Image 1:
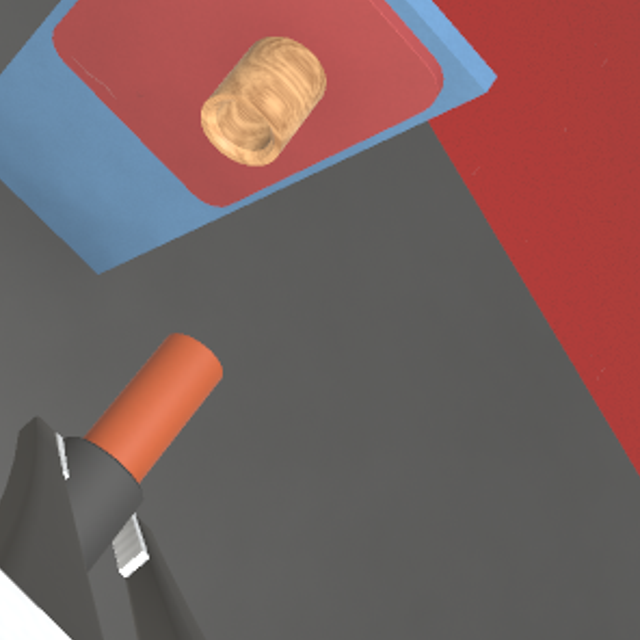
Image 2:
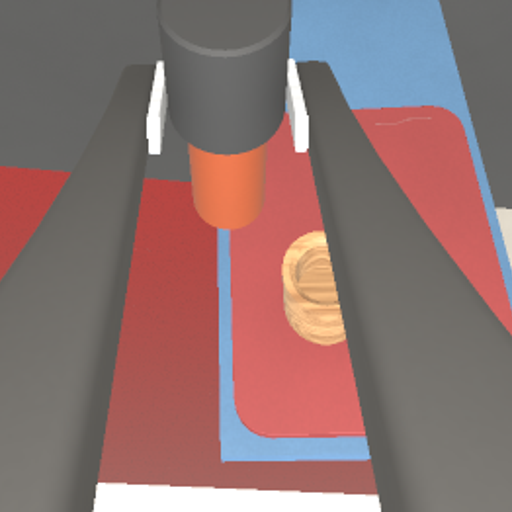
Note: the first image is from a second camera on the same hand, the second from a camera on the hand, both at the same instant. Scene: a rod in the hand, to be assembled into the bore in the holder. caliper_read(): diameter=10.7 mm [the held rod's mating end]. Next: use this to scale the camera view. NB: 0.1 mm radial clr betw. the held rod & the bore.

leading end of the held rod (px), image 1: [193, 357]
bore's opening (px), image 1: [240, 131]
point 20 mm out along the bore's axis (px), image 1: [180, 207]
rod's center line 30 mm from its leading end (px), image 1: [79, 499]
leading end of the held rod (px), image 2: [228, 195]
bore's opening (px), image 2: [324, 270]
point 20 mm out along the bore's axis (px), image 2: [326, 222]
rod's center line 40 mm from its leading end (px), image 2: [224, 25]
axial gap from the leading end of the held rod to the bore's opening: 41.8 mm
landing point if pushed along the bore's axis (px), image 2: [243, 304]
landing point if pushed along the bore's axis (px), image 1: [319, 182]

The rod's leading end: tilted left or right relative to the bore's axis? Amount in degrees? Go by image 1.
right, 3°

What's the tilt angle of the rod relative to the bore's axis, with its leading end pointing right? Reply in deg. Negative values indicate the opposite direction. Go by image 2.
-3

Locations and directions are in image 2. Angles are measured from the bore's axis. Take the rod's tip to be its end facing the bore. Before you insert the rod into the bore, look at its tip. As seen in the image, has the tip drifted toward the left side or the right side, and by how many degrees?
The left side, 3 degrees
